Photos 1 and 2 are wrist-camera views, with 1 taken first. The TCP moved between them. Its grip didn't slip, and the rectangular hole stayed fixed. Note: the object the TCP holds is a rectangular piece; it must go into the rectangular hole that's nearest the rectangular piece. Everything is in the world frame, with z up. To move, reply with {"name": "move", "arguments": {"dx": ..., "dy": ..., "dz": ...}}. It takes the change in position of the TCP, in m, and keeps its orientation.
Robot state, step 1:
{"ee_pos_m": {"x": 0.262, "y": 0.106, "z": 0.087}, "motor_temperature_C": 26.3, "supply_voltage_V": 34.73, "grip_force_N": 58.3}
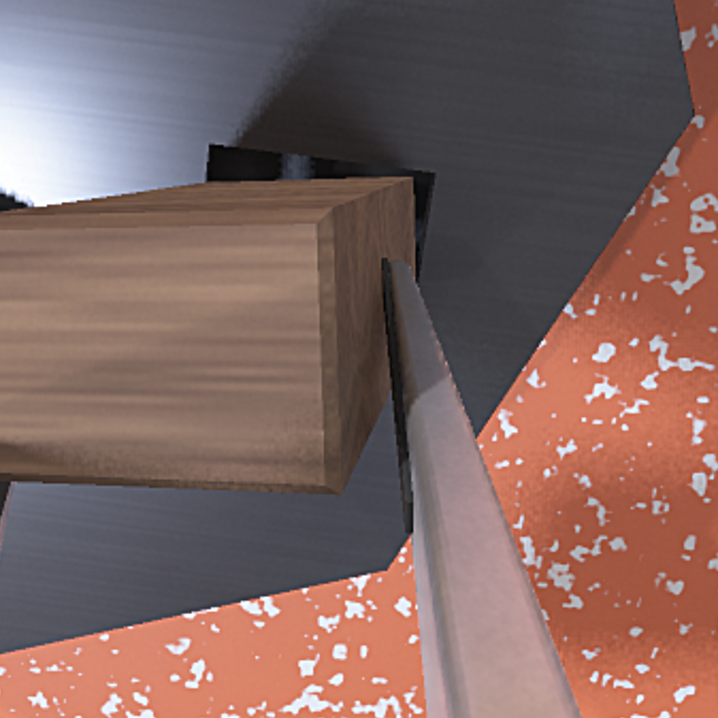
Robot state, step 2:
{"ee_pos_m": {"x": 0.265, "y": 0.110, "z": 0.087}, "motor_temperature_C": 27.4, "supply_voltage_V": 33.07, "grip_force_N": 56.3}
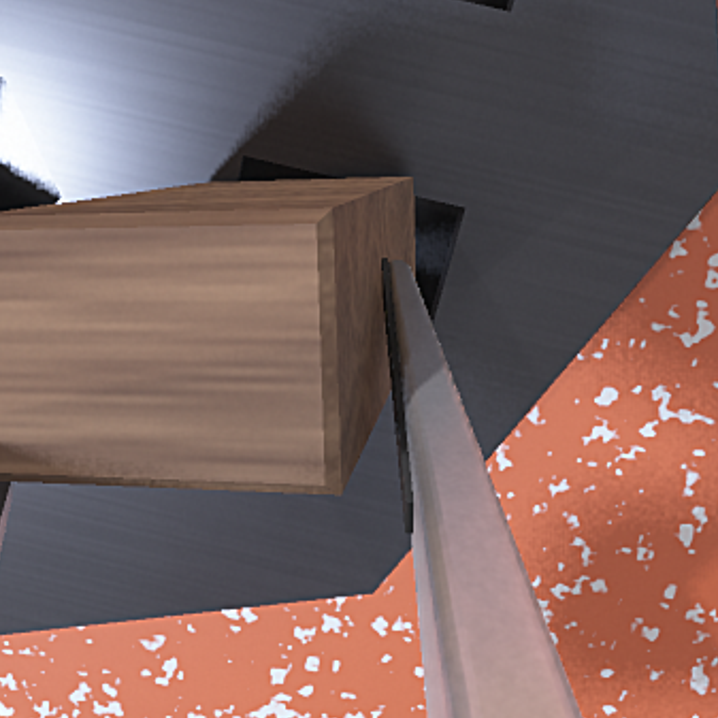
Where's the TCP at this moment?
{"x": 0.265, "y": 0.110, "z": 0.087}

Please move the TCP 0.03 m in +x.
{"name": "move", "arguments": {"dx": 0.030, "dy": 0.000, "dz": 0.000}}

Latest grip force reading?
56.3 N
